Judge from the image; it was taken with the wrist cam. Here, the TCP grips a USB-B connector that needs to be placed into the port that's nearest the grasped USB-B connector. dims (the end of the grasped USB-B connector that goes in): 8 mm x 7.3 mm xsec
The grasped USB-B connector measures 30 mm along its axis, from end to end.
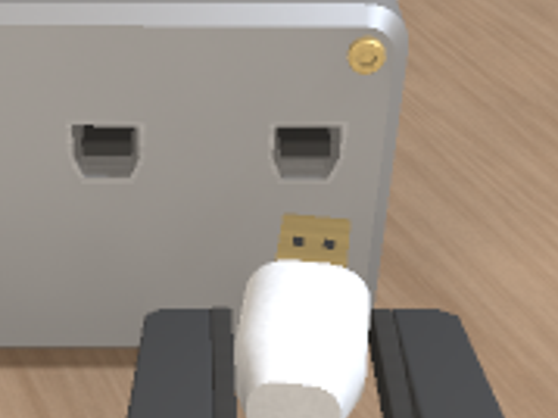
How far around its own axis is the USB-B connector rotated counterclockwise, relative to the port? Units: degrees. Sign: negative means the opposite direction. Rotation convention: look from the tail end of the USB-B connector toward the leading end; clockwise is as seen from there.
0
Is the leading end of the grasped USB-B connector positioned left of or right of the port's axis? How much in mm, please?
1 mm left
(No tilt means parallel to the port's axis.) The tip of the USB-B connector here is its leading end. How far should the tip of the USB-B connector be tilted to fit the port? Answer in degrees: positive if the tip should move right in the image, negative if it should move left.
-9°
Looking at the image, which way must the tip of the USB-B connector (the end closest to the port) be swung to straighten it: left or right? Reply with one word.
left
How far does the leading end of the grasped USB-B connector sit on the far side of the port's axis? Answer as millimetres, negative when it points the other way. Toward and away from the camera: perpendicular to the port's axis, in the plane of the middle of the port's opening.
3
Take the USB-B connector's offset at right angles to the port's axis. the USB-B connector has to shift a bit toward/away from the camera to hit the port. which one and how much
toward, 3 mm
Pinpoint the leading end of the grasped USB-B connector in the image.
[314, 240]
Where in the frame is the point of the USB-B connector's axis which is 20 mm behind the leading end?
[301, 347]
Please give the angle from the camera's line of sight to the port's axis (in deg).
31
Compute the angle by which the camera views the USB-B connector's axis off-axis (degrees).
35
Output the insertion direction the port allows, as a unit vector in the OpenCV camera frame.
[0.01, -0.62, 0.78]
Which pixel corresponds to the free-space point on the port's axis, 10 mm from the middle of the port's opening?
[312, 195]
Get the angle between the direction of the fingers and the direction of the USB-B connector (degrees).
9
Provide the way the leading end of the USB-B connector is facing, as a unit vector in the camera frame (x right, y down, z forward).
[0.16, -0.62, 0.77]
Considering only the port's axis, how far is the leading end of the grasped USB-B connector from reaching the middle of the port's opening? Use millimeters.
15 mm
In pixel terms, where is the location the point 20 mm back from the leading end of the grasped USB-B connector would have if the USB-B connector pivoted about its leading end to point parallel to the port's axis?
[330, 347]
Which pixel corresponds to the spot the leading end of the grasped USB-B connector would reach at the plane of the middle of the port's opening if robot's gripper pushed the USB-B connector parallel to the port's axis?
[304, 172]
